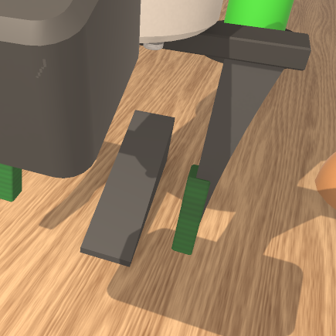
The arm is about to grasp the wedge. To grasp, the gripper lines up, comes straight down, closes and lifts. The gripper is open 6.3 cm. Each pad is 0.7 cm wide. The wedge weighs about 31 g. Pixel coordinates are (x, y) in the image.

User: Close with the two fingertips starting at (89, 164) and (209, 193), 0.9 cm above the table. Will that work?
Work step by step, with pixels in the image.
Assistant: Way in: clear.
The fingers overlap it by 1.0 cm from their tips.
Width at the pads: 2.2 cm
Once gripped, the pads press on it head-on.
Weight: about 31 g
Center of mass: (137, 172), 0.4 cm horizontally from the middle of where it's gripped
The pads can hold that.
Answer: Yes.
